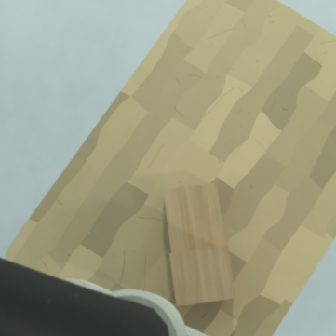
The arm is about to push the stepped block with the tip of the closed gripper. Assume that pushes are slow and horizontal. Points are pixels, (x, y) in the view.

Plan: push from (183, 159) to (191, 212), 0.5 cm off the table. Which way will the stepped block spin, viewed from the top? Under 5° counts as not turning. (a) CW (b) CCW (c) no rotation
c
